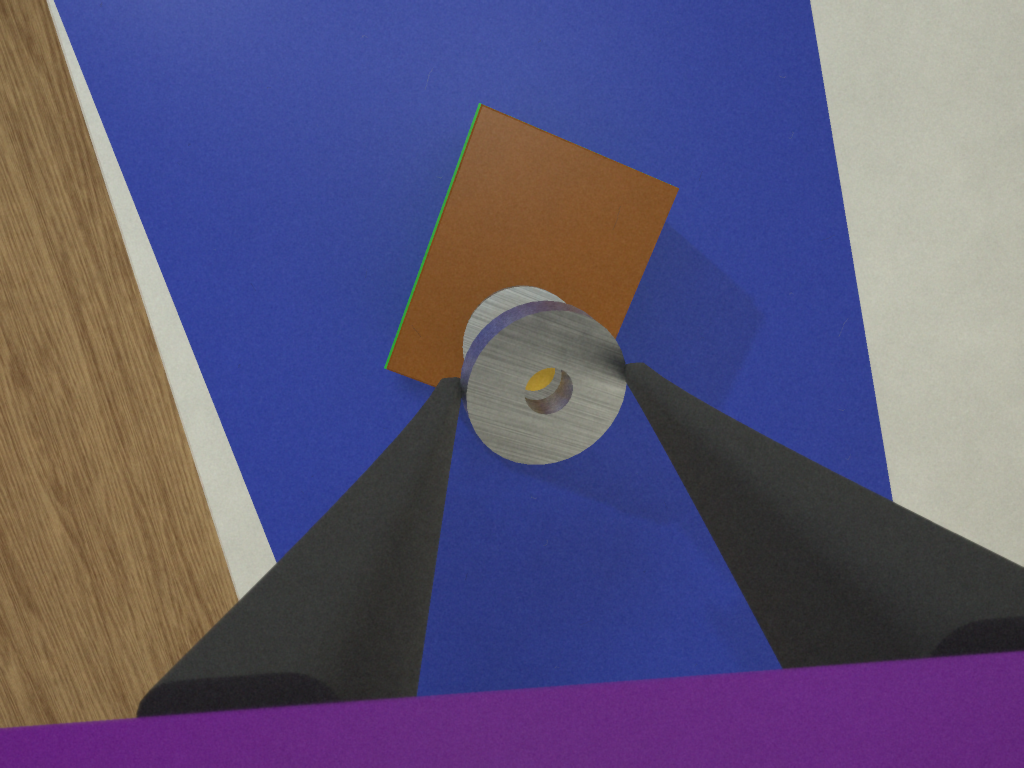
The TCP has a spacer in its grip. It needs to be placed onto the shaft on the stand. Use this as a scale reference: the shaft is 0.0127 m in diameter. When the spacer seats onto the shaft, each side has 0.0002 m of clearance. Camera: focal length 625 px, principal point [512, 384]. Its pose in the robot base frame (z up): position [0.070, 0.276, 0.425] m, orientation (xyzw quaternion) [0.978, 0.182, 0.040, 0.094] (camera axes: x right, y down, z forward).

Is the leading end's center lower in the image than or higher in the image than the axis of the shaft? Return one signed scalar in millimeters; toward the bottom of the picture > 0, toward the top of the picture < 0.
1
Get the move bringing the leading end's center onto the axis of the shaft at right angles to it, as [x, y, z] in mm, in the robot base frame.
[-0.8, 0.2, 0.0]
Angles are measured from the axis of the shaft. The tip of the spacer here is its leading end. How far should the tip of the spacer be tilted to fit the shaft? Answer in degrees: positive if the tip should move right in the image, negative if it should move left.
+12°
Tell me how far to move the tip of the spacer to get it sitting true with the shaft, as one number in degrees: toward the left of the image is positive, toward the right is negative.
-12°
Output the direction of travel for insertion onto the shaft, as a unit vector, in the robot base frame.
[0.00, 0.00, -1.00]
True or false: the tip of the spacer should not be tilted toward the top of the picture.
True
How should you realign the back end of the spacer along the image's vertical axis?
Tilt it up
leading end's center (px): [538, 377]
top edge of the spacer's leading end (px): [544, 300]
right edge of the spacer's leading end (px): [612, 371]
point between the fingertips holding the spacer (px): [542, 378]
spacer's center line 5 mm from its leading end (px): [544, 385]
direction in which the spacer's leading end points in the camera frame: [-0.25, -0.38, 0.89]
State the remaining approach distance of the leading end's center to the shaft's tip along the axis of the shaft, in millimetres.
Hard to tell from nearly end-on: roughly 6 to 25 mm. A look from the side would help.
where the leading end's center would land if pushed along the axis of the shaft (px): [535, 371]
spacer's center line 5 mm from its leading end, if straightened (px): [540, 381]
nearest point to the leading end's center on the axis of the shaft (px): [536, 376]
